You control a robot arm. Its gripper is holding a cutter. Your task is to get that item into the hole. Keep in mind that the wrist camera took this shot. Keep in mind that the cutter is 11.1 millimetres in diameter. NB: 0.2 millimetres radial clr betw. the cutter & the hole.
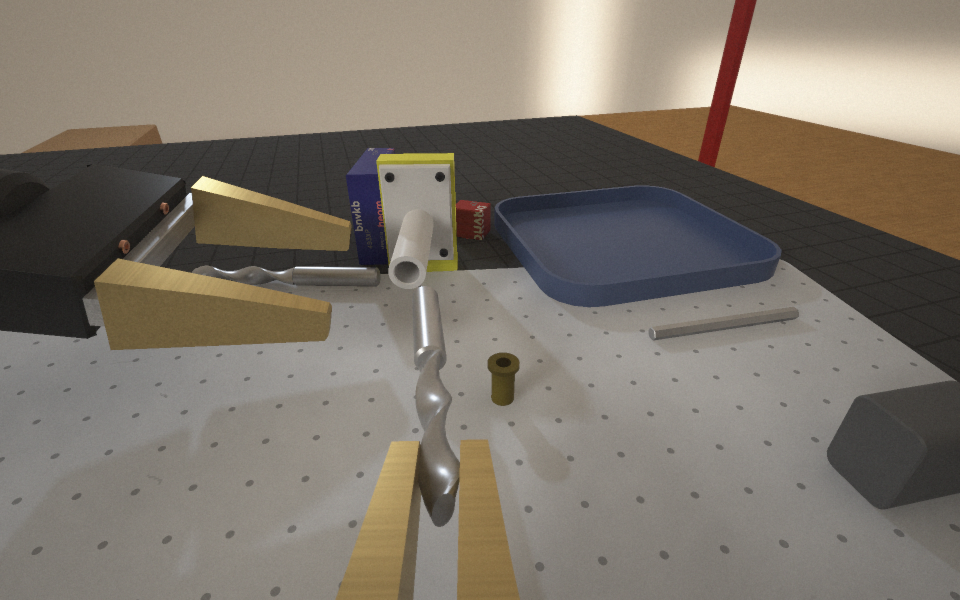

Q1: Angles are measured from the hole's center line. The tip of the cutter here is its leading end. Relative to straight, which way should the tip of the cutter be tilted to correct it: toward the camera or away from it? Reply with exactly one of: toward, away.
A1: toward
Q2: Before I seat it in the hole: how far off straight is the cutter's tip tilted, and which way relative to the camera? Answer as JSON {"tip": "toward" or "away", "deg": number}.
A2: {"tip": "away", "deg": 5.7}
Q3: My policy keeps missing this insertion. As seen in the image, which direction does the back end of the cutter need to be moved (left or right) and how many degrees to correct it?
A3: Left, 5.5 degrees
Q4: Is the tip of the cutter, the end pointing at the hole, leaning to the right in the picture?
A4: No
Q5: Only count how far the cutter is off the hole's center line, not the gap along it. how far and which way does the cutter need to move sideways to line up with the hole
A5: 9.8 mm left
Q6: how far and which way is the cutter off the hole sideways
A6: 9.8 mm right
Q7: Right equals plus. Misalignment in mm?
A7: 9.8 mm
